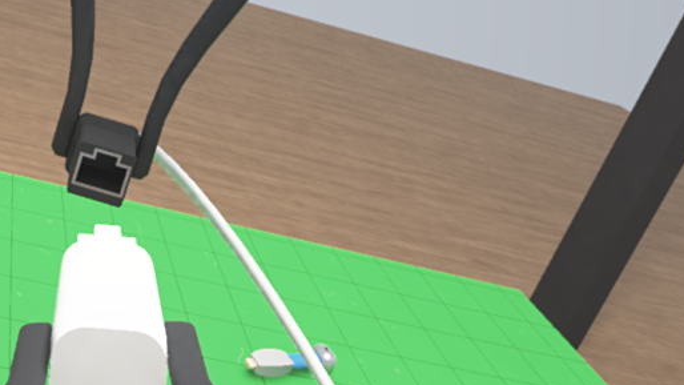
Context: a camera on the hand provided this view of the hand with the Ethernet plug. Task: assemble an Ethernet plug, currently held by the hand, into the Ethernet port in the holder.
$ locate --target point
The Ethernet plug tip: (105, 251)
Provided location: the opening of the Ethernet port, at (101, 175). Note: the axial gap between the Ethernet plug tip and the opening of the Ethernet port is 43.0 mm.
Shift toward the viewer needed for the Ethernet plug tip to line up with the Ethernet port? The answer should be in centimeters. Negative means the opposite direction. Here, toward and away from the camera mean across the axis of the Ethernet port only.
+0.1

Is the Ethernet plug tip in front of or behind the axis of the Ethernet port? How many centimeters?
0.1 cm behind

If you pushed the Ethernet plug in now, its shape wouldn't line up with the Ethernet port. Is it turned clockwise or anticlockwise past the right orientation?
It's turned anticlockwise past it.

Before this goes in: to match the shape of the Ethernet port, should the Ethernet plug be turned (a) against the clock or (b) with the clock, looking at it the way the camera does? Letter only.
b

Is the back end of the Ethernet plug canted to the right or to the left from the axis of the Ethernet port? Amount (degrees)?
1° right

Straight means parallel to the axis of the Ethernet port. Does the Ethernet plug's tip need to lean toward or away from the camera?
It needs to lean toward the camera.

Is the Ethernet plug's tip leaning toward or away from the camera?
It's leaning away from the camera.
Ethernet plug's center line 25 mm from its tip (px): (106, 300)
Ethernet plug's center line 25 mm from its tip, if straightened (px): (104, 315)
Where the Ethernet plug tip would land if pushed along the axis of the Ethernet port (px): (106, 177)
